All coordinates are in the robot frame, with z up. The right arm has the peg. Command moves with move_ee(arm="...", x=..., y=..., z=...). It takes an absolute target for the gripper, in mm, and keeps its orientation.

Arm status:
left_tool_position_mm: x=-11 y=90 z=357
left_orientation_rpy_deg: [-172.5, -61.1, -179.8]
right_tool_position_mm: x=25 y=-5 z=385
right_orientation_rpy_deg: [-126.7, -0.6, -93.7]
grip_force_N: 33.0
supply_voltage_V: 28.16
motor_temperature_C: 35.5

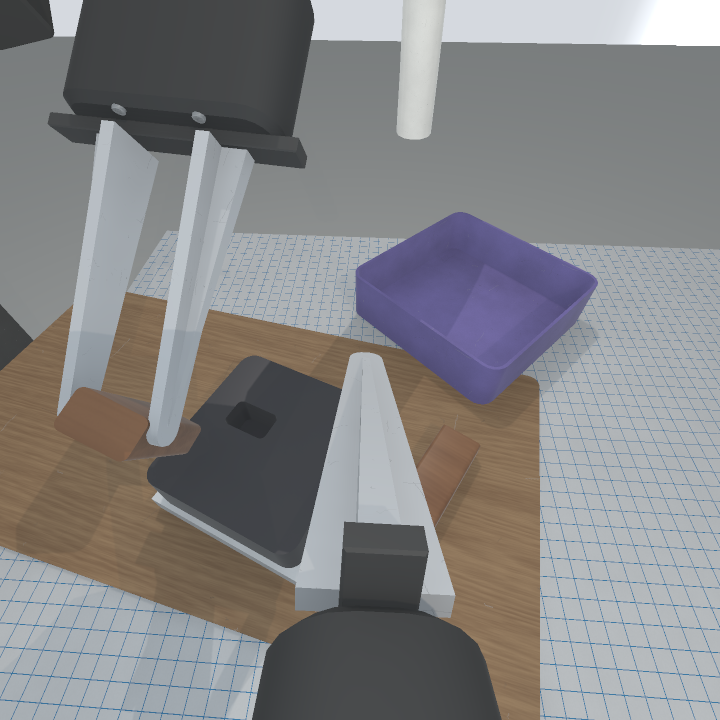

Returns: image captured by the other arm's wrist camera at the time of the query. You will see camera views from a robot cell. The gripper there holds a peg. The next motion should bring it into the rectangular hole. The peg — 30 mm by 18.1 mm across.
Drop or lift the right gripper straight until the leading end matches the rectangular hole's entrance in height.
move_ee(arm="right", x=25, y=-5, z=356)
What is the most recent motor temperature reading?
35.5 C
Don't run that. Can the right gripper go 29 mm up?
move_ee(arm="right", x=25, y=-5, z=414)
